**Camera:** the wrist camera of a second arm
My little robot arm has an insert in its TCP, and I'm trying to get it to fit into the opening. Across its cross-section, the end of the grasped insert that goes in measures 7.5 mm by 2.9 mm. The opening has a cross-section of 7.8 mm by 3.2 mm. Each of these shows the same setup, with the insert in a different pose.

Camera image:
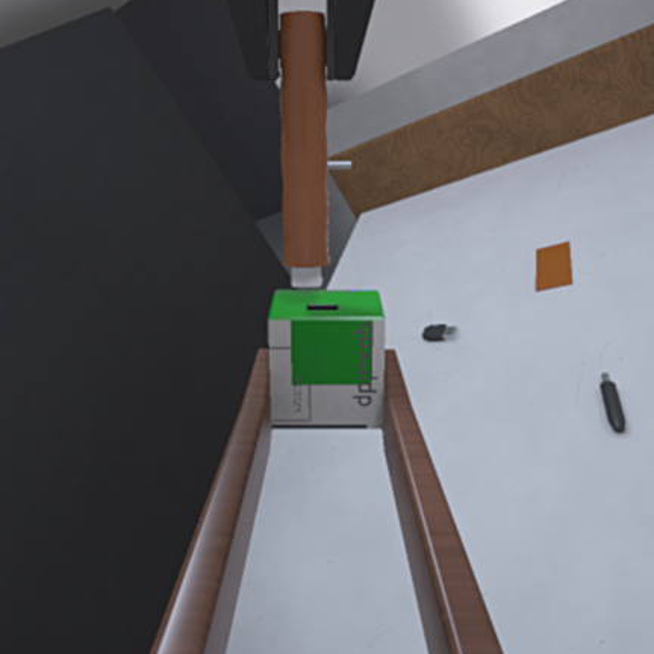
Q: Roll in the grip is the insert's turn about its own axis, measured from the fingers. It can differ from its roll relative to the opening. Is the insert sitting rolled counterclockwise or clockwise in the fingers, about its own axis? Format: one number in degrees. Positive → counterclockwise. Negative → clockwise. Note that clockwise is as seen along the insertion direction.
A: 0

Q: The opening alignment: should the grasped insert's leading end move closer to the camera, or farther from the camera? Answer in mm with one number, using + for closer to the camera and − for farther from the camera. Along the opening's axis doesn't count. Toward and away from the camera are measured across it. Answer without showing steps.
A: 0

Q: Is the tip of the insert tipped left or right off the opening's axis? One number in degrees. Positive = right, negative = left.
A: 0

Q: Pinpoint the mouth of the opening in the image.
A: (322, 307)

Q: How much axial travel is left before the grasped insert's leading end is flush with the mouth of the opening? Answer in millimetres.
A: 6 mm

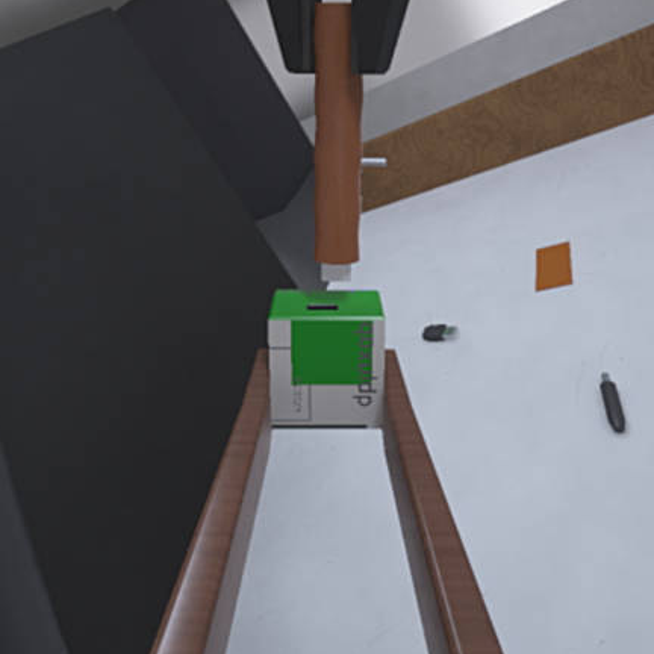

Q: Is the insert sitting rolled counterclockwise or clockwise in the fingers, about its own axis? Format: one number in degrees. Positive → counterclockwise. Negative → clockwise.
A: 28

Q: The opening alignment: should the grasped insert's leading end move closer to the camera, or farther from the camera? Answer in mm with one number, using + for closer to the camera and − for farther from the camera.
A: 1

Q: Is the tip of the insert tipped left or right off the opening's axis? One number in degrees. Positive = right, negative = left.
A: 0

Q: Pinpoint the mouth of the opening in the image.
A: (322, 307)

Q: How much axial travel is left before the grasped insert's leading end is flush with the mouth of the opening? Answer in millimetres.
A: 7 mm

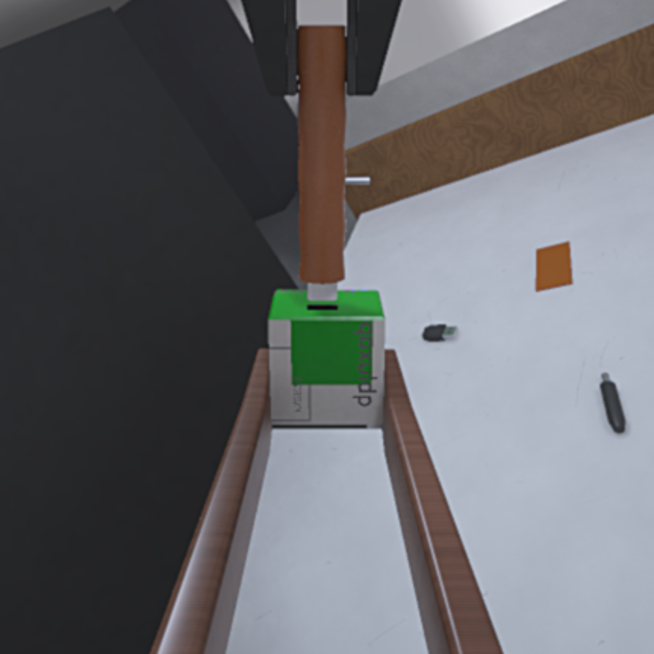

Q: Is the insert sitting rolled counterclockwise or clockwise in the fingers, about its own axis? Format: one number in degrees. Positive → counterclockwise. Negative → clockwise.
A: 0

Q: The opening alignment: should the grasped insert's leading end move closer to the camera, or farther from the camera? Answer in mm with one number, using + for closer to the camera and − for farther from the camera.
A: 0

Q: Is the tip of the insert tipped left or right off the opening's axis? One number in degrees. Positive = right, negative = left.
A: 0

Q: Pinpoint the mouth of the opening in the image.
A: (322, 307)

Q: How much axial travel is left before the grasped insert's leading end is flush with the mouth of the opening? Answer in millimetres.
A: 3 mm

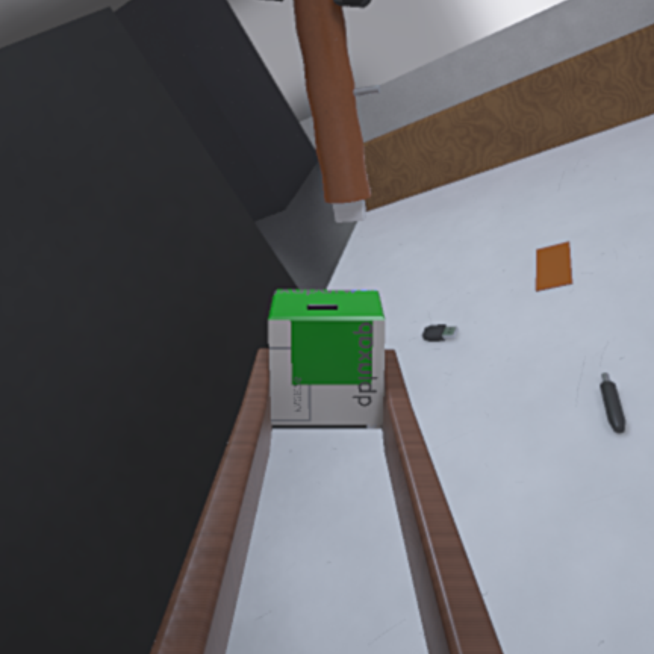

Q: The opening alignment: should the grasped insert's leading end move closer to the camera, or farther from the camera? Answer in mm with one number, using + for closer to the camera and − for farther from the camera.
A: 0

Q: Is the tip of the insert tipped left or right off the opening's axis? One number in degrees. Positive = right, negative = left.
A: 9

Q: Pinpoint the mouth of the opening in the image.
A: (322, 307)

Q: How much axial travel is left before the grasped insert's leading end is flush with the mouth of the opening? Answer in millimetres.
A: 23 mm

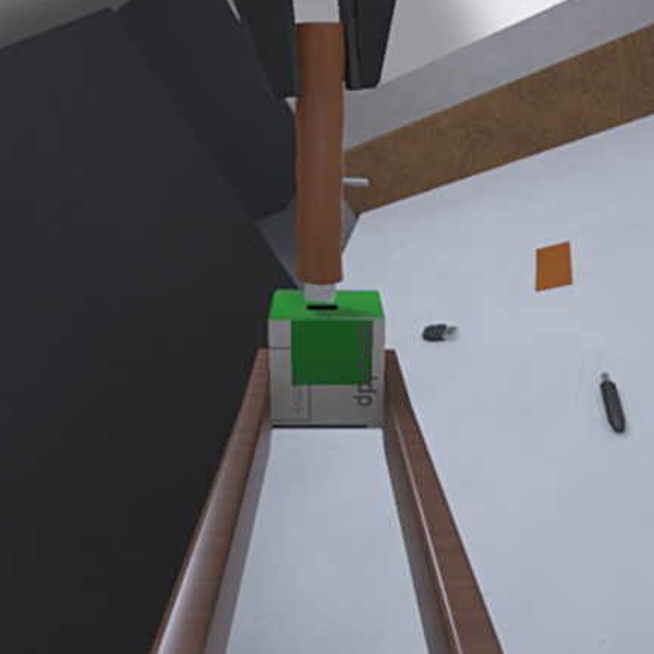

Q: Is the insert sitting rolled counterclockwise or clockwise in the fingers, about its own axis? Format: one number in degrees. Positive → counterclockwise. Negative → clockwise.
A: -25

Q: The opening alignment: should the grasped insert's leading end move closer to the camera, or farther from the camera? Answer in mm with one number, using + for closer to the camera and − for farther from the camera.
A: -2

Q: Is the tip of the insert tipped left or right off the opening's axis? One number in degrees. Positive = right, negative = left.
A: 0

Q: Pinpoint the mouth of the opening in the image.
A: (322, 307)

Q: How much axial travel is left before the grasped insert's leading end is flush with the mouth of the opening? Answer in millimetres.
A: 3 mm

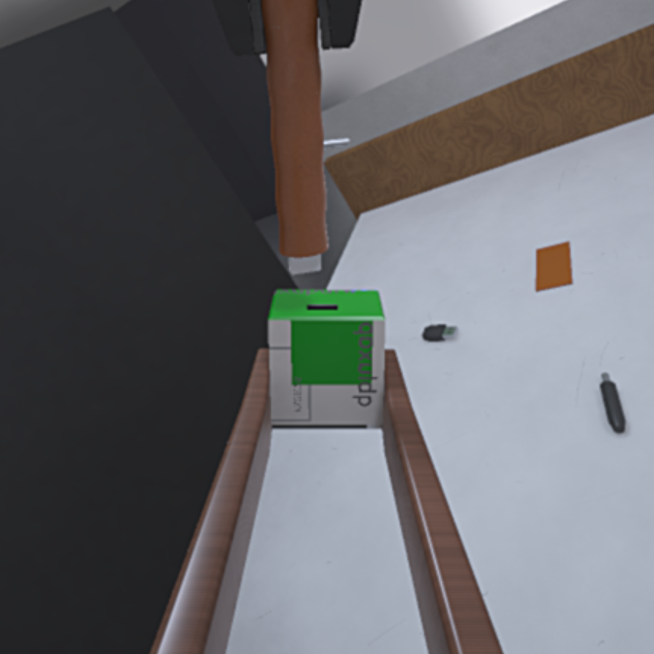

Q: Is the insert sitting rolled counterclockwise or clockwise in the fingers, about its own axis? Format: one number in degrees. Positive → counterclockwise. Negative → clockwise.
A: 14

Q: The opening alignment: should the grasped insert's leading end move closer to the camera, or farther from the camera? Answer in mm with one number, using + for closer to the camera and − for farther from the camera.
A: -6

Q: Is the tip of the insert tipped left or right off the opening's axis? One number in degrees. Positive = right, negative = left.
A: 2

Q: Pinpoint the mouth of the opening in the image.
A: (322, 307)

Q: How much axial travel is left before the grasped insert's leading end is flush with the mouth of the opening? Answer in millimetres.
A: 13 mm

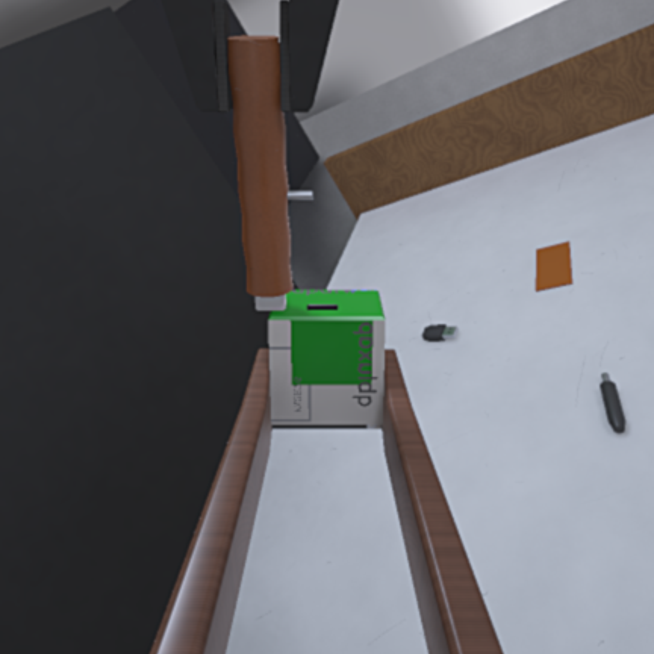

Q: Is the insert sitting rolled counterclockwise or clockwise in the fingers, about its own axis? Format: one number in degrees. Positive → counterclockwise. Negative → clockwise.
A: 0

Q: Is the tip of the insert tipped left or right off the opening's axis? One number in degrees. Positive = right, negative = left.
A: 1

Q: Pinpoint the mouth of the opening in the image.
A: (322, 307)

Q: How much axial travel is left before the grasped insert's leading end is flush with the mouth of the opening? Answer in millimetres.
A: 0 mm

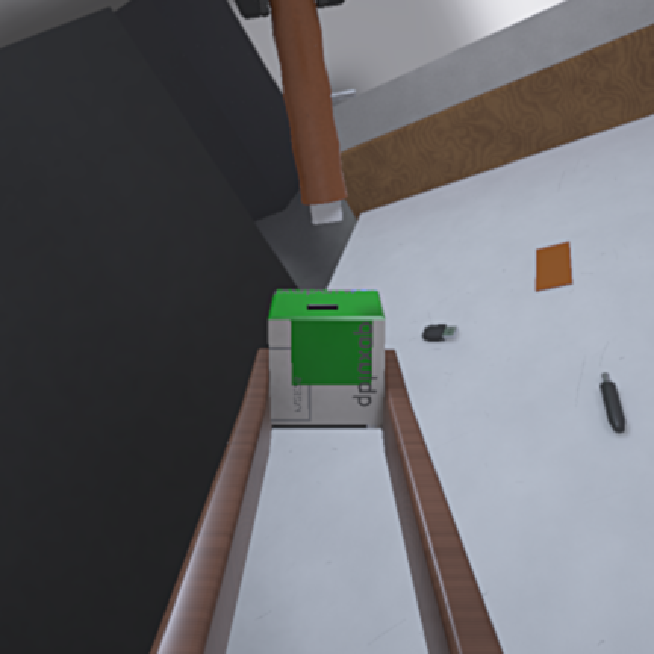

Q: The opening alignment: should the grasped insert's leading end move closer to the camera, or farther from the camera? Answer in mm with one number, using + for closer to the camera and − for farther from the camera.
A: 4

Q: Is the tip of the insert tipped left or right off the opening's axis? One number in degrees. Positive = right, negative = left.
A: 9

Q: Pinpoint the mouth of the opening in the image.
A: (322, 307)

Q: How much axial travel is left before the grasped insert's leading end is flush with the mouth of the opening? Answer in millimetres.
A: 22 mm
